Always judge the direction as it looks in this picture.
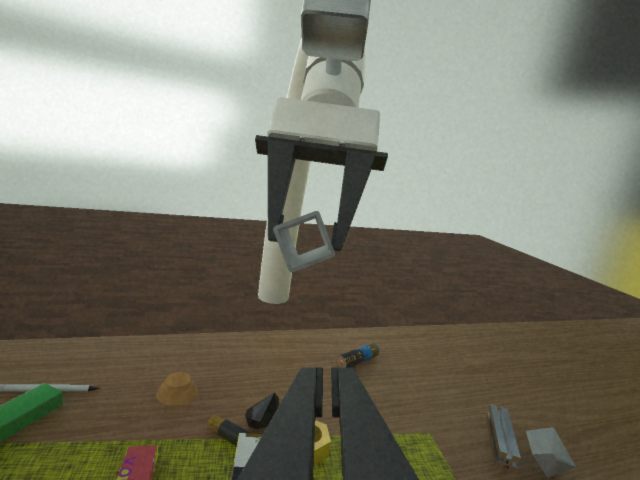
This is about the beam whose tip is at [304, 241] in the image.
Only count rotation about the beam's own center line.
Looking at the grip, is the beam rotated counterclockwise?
yes
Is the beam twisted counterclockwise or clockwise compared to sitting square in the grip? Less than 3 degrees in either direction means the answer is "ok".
counterclockwise
